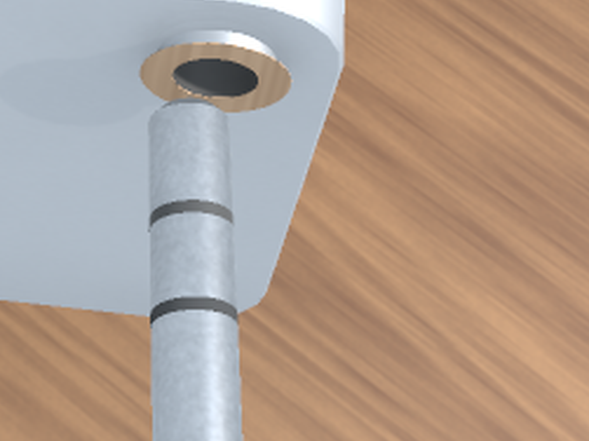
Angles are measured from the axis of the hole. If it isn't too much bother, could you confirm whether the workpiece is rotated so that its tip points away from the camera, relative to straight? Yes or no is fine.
Yes
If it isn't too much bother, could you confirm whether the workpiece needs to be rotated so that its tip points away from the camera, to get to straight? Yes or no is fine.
No
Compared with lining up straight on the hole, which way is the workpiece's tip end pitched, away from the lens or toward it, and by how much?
Away from the lens, 3°
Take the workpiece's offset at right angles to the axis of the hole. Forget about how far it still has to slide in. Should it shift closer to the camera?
Yes
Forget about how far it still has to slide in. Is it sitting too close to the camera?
No
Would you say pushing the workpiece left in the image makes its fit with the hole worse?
Yes
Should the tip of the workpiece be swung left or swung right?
It should be swung right.
